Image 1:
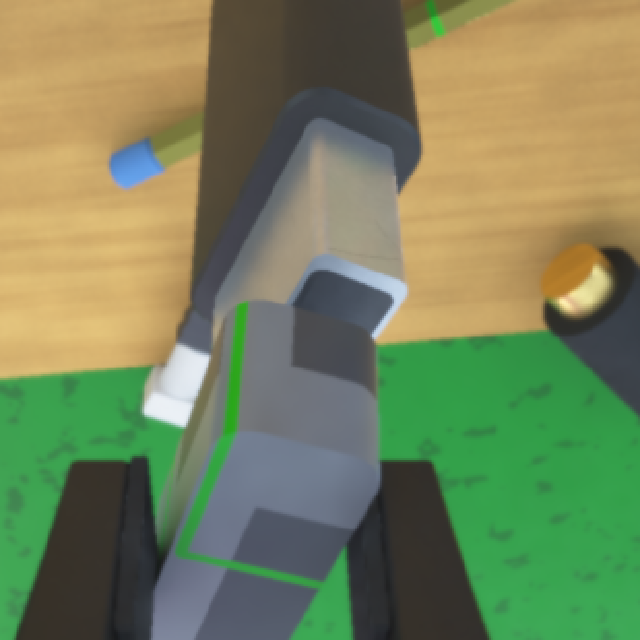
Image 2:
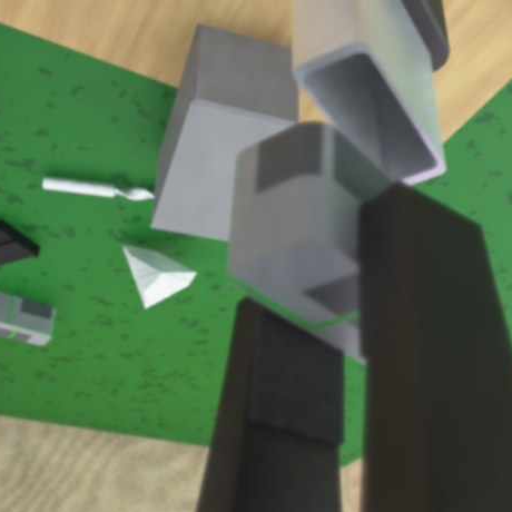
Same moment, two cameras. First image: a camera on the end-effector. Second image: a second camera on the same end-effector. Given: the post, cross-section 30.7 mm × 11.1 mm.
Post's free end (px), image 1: x=300, y=368
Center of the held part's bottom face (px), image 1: x=258, y=434
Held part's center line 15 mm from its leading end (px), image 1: x=250, y=546
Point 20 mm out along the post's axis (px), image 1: x=302, y=505
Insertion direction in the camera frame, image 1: [0.02, -0.79, 0.61]
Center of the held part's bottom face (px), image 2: x=350, y=202
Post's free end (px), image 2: x=375, y=125
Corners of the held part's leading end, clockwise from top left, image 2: x=223, y=156, x=320, y=110, x=457, y=241, x=372, y=270
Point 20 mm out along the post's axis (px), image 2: x=385, y=241
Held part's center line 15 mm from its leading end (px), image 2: x=350, y=298
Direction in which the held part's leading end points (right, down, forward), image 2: [0.00, -0.87, 0.49]
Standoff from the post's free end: 11.7 mm
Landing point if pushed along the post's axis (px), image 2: x=346, y=137
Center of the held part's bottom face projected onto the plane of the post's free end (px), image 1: x=259, y=357
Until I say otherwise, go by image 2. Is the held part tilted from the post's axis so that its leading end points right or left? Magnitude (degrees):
Right, 2 degrees
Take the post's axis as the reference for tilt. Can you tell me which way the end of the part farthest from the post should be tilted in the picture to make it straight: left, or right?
Right
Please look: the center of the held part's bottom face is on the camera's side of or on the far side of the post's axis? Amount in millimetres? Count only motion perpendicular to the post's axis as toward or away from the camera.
Far side, 2.2 mm
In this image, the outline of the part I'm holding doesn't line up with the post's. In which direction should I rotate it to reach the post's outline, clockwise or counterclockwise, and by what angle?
Clockwise, 8°.
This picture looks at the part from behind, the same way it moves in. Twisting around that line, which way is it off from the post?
Counterclockwise.
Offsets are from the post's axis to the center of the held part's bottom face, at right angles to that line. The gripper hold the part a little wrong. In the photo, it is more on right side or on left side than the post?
Left side
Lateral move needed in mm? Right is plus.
4.3 mm
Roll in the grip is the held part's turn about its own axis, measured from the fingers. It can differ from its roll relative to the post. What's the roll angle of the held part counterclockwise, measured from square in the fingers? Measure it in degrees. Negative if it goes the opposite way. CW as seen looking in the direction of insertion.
-16
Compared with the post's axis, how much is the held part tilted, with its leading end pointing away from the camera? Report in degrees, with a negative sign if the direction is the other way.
-1
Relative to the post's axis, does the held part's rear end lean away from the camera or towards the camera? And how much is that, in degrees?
Away, 1 degree
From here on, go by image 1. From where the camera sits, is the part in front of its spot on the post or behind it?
in front
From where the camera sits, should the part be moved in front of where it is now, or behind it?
behind
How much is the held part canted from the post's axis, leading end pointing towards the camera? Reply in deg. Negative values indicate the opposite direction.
-1
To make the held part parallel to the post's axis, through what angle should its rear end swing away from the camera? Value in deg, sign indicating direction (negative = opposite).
+1
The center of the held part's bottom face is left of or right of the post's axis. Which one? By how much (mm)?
Left, 4.5 mm
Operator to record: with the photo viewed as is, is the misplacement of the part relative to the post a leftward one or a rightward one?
Leftward
